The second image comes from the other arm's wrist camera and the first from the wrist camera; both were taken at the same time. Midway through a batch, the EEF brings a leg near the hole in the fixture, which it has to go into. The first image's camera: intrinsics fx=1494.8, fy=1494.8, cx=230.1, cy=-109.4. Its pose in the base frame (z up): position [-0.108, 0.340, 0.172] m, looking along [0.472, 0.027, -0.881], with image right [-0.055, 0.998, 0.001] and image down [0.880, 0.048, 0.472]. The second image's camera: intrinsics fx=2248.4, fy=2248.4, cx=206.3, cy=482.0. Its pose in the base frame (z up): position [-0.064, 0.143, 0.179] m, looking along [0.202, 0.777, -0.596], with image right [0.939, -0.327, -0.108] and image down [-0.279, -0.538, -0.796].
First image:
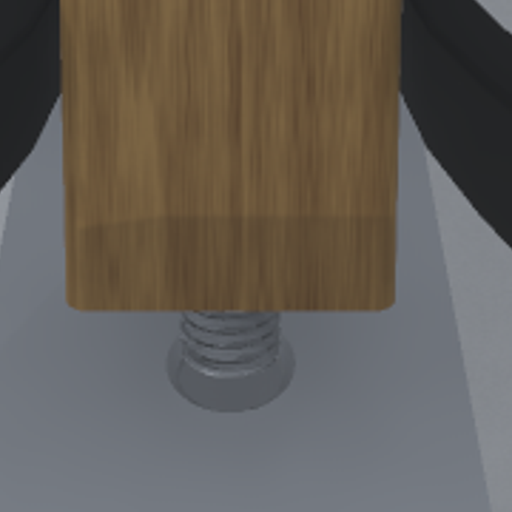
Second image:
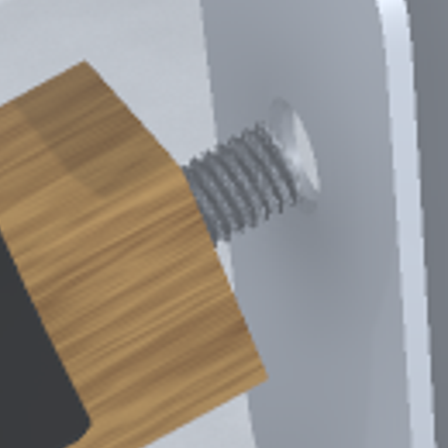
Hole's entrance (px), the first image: (230, 362)
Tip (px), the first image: (230, 352)
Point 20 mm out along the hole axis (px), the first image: (228, 205)
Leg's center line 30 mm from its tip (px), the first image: (230, 69)
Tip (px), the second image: (282, 160)
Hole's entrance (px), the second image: (292, 156)
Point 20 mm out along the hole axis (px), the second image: (119, 209)
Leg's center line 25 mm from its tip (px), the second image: (78, 272)
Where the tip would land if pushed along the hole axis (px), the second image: (292, 157)
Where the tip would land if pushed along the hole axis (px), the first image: (230, 361)

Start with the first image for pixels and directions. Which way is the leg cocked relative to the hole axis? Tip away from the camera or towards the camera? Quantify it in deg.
Towards, 14°

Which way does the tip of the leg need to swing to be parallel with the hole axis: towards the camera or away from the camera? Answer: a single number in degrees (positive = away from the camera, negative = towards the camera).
14

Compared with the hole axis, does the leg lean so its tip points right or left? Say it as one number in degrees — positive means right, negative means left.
-1

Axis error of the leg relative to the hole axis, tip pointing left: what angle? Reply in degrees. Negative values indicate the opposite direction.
1
